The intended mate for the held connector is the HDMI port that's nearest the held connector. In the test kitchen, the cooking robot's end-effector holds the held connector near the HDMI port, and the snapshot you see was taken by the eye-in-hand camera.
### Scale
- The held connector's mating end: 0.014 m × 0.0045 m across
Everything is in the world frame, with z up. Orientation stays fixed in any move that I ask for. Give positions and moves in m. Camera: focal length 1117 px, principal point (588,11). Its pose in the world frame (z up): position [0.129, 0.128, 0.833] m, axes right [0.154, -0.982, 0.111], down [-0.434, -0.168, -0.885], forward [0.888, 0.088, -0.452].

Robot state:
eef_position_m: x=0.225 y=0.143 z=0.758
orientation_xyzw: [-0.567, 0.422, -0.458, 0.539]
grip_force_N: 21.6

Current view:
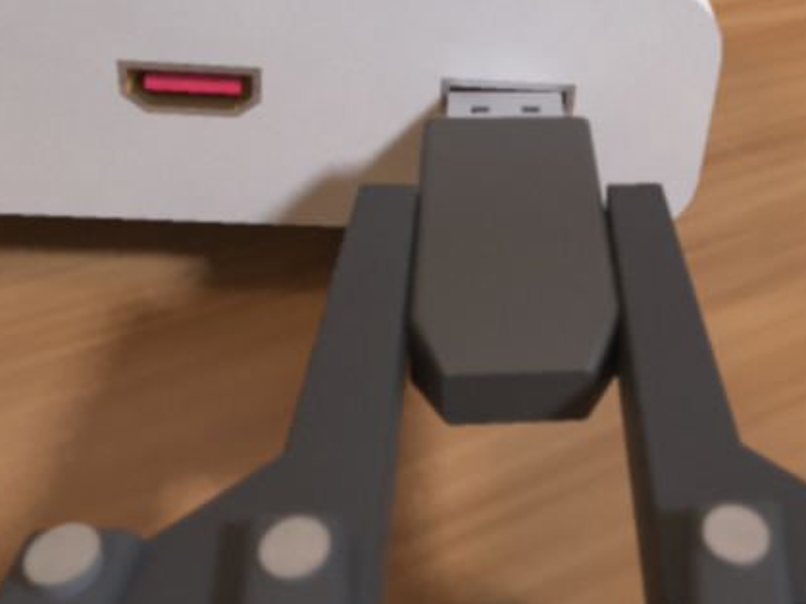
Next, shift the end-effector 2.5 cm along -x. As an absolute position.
x=0.200 y=0.143 z=0.758

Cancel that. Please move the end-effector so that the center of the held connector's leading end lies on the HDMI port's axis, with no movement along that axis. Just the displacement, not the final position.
x=0.000 y=0.000 z=0.000
